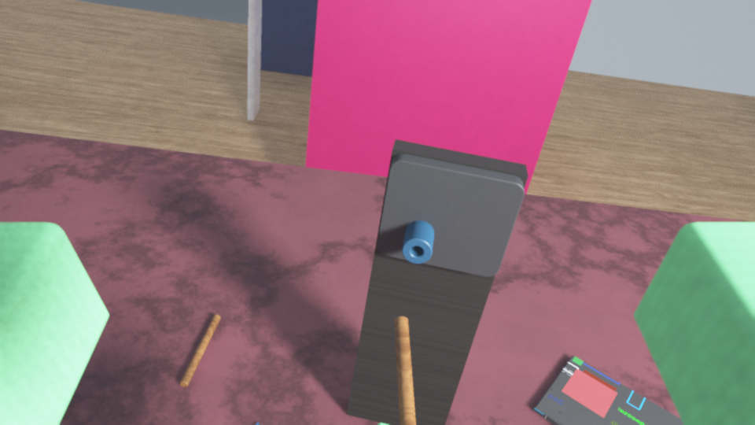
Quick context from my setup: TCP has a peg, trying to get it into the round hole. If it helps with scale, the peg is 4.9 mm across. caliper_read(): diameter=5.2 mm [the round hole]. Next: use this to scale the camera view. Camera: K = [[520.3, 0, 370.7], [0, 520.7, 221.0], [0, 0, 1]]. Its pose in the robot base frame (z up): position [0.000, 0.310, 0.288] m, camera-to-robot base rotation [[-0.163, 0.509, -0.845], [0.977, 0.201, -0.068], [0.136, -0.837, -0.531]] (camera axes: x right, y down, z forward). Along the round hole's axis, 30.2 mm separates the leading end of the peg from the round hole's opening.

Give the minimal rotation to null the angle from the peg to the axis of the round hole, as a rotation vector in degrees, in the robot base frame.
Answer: [0, -10, -11]

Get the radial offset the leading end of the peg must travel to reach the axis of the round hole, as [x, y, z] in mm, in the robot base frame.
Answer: [0.0, 1.2, 10.0]

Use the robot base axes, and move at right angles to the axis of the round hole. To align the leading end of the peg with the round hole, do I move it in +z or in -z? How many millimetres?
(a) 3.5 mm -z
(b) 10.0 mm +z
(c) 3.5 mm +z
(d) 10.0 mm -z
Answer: b

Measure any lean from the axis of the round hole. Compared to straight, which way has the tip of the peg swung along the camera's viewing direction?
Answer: Toward the camera

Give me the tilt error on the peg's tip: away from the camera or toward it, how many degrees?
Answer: Toward the camera, 10°

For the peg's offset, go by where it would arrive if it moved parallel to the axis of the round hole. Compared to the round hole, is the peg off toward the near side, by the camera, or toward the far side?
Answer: Toward the far side, 9.9 mm.

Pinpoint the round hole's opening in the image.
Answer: (416, 251)

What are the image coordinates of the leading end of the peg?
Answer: (401, 319)

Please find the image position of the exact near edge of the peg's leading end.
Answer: (401, 316)

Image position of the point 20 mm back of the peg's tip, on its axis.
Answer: (404, 367)

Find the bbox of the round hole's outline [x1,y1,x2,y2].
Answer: [410, 246, 423, 257]

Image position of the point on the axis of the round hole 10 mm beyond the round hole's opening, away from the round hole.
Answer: (414, 266)

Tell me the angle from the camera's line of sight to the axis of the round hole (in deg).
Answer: 34

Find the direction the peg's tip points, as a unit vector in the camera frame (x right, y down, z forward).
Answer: [-0.01, -0.67, 0.74]

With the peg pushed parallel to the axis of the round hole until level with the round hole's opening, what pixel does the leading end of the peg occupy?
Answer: (409, 270)
